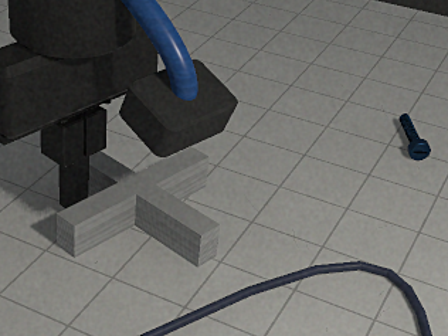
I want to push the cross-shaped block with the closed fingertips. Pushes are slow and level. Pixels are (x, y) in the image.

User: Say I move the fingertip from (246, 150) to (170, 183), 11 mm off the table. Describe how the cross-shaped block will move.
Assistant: It slides along with almost no turn.
